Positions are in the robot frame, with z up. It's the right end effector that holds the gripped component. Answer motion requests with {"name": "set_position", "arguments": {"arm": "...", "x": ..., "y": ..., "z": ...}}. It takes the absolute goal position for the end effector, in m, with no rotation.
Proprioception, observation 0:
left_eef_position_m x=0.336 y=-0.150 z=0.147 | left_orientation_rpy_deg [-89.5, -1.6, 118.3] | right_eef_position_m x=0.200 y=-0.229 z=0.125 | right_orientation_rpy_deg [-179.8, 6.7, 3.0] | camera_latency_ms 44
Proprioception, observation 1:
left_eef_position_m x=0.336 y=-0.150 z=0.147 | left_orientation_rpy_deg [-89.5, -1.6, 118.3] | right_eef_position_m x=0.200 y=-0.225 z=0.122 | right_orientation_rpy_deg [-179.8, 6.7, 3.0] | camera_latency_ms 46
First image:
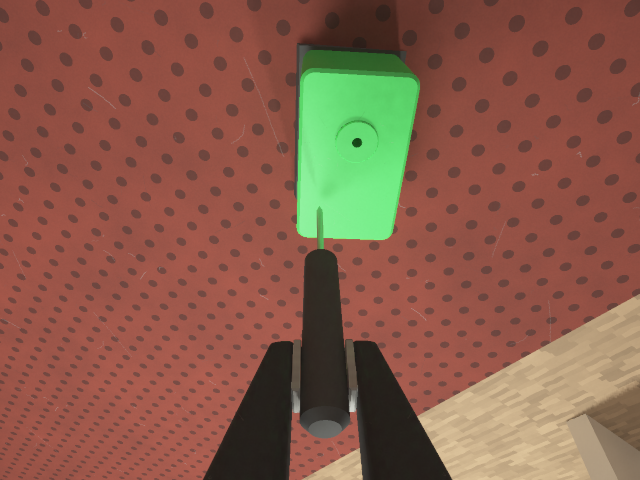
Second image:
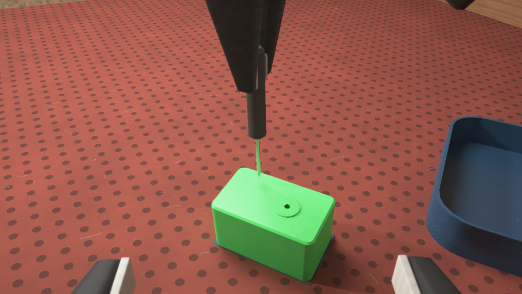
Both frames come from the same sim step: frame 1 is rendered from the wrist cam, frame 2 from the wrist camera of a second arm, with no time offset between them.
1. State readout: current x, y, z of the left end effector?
x=0.336 y=-0.150 z=0.147
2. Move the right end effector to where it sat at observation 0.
{"name": "set_position", "arguments": {"arm": "right", "x": 0.200, "y": -0.229, "z": 0.125}}
